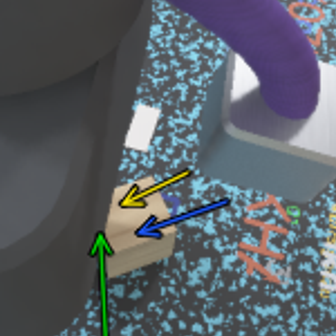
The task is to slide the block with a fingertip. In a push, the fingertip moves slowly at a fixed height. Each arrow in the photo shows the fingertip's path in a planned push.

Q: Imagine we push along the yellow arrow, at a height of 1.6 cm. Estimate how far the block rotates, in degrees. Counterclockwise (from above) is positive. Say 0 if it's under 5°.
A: 52
